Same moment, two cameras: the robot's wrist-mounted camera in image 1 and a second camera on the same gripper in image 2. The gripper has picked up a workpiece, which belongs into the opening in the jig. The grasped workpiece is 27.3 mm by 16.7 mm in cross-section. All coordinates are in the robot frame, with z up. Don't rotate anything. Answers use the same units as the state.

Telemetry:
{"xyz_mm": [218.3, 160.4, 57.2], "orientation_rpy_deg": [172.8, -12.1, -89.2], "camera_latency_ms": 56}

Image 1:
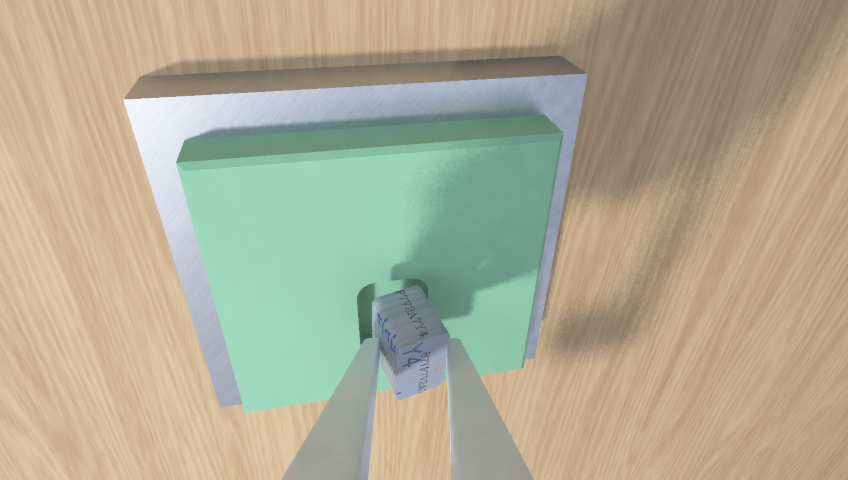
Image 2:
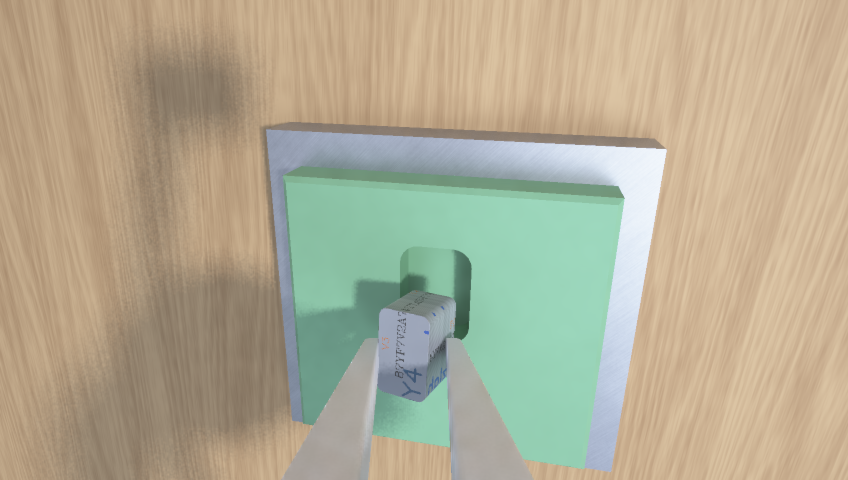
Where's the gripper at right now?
[218.3, 160.4, 57.2]
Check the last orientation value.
[172.8, -12.1, -89.2]
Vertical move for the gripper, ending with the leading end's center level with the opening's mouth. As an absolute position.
[218.3, 160.4, 47.8]
